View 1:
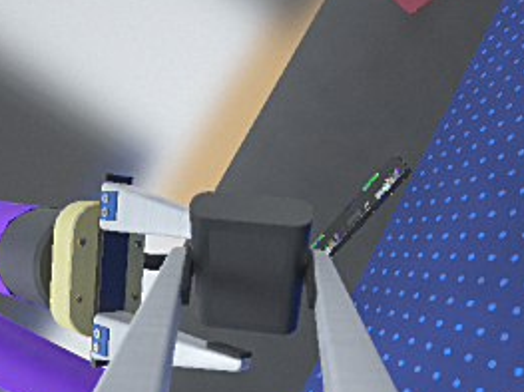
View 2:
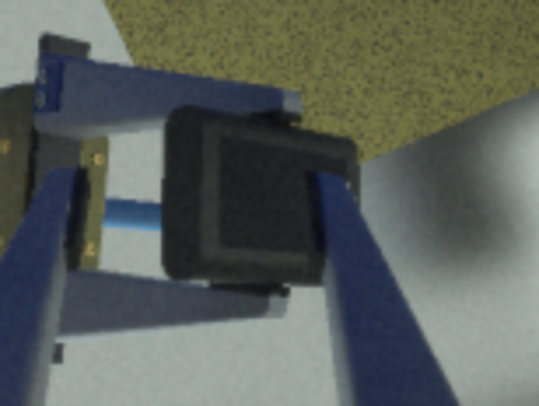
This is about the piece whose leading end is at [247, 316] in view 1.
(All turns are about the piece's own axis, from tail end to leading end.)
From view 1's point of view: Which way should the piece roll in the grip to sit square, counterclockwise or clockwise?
counterclockwise

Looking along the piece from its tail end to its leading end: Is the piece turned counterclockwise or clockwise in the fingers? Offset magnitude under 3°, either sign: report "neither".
clockwise

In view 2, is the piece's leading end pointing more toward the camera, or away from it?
toward

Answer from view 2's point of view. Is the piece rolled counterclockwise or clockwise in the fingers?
counterclockwise
